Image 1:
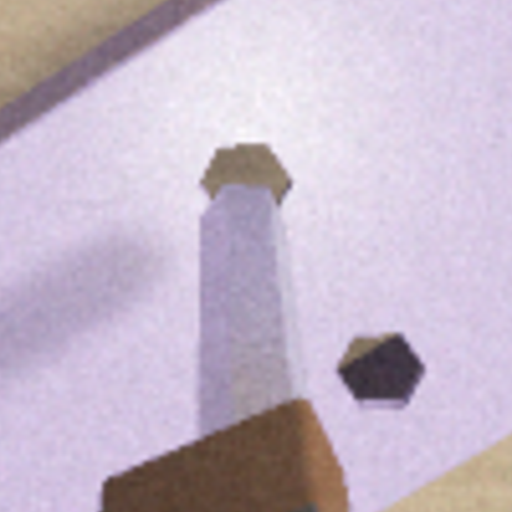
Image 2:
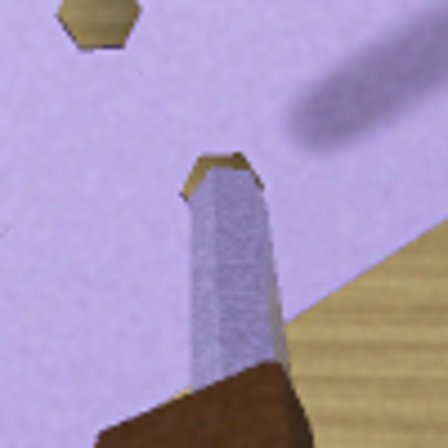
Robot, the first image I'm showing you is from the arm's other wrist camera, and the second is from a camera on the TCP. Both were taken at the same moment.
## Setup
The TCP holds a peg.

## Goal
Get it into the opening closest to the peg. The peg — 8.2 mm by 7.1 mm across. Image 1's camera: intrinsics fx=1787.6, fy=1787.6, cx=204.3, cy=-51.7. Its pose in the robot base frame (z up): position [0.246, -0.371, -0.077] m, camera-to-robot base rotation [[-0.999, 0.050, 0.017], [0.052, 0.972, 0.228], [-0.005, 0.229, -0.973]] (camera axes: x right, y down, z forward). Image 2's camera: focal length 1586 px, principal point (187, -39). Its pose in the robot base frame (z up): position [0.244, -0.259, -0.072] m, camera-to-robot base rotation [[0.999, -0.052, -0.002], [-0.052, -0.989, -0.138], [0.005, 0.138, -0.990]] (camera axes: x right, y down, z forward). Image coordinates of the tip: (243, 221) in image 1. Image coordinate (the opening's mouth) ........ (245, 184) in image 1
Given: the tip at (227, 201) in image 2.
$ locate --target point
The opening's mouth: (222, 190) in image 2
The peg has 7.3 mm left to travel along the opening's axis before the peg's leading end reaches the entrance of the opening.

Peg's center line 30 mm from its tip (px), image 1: (251, 351)
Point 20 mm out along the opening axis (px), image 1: (249, 266)
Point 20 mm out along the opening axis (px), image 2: (228, 248)
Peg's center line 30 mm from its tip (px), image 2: (236, 315)
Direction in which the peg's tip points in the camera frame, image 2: [0.00, -0.18, 0.98]
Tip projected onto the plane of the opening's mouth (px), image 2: (225, 182)
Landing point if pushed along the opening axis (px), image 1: (241, 193)
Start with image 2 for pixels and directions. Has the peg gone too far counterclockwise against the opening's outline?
No
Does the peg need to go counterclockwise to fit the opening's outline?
Yes
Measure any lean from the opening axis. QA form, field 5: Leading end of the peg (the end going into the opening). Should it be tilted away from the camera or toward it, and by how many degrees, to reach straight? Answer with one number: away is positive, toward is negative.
3°
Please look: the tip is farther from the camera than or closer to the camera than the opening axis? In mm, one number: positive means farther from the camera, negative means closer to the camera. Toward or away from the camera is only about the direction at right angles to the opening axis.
-0.9
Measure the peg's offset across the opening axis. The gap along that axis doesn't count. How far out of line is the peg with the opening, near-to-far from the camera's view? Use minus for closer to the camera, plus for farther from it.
-0.9 mm
